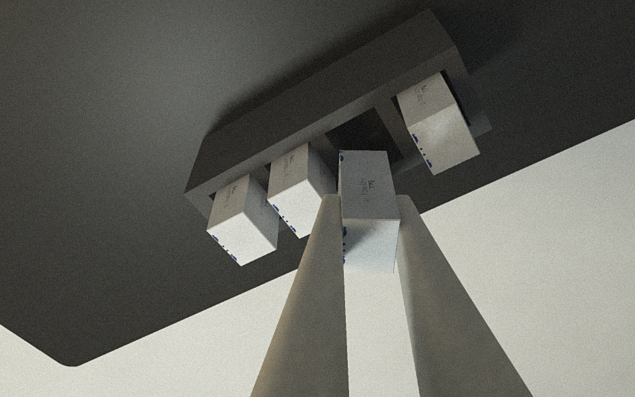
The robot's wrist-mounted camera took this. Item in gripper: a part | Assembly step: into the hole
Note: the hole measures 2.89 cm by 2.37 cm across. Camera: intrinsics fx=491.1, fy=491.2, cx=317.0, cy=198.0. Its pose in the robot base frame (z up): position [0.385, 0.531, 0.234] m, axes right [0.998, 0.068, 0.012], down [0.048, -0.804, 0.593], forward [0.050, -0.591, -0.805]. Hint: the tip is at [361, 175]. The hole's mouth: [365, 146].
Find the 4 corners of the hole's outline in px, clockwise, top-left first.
[324, 133], [374, 106], [404, 158], [356, 181]
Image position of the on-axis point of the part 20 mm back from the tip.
[364, 202]
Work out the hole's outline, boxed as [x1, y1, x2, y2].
[324, 106, 404, 181]
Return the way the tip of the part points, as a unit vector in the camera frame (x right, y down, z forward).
[0.01, -0.57, 0.82]
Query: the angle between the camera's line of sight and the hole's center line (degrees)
31
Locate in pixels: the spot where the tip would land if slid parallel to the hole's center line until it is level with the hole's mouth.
[359, 164]
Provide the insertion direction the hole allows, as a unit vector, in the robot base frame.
[0.00, 0.00, -1.00]
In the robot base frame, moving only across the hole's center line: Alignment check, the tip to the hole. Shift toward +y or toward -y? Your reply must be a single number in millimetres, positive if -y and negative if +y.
-9
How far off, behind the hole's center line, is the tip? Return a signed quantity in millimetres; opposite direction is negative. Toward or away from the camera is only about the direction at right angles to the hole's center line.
9
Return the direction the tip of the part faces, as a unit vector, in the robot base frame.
[0.03, -0.03, -1.00]
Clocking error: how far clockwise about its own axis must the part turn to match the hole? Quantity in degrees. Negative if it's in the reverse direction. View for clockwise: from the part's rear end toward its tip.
-31
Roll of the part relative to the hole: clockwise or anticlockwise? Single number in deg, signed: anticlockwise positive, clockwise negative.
-31
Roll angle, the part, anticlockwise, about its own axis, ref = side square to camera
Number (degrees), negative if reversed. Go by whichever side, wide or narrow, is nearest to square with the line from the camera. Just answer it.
-9
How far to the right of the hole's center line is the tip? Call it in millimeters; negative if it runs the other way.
-4
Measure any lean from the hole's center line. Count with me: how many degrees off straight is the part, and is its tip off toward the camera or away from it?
2 degrees, away from the camera.
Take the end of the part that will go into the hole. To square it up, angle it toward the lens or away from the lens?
Toward the lens
